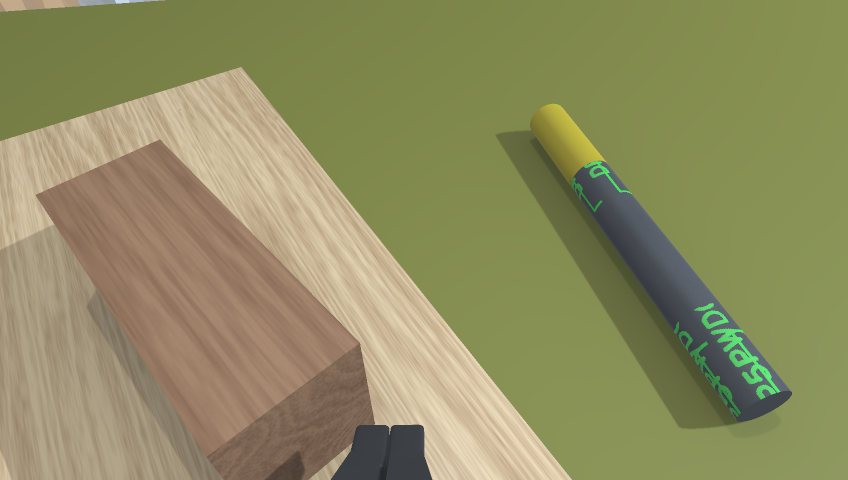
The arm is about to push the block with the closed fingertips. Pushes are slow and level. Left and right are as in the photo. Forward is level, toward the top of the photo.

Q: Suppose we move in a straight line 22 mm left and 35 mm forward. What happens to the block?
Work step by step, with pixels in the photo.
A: The push goes from [390, 458] to [316, 331].
In the photo, it goes mostly up.
The center of mass is at [202, 307]. Projected to the push's height, it's at [199, 302].
The push's line passes right of the center of mass.
Pushing up, right of the center of mass, turns it counterclockwise.
Answer: It slides, and turns counterclockwise by about 10° (seen from above).
